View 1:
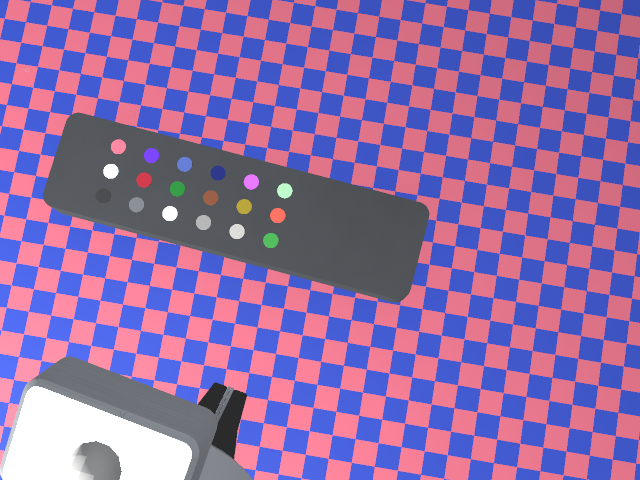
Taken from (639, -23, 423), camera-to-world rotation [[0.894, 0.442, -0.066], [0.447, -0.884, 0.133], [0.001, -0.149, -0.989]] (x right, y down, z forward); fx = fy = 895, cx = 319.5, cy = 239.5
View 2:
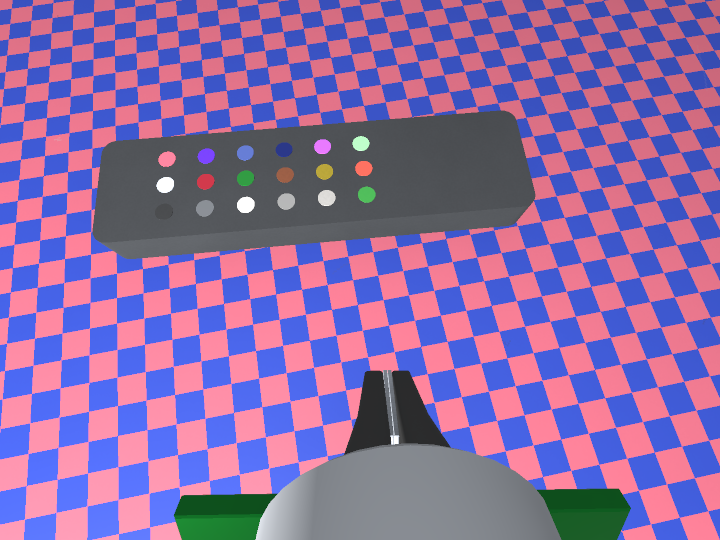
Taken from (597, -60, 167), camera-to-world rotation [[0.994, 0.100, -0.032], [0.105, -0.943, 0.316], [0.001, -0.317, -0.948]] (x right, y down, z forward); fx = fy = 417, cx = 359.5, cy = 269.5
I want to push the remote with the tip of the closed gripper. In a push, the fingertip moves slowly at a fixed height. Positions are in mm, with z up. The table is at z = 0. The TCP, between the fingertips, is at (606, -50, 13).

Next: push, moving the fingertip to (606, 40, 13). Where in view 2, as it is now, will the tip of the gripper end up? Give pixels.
(404, 164)

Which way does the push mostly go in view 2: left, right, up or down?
up

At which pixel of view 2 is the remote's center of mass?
(317, 184)

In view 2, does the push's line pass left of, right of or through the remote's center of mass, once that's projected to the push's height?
Right of it

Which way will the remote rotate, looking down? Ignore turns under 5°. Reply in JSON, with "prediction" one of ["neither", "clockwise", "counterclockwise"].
{"prediction": "counterclockwise"}

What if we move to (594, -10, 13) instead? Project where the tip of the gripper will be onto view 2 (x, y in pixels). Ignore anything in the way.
(364, 272)
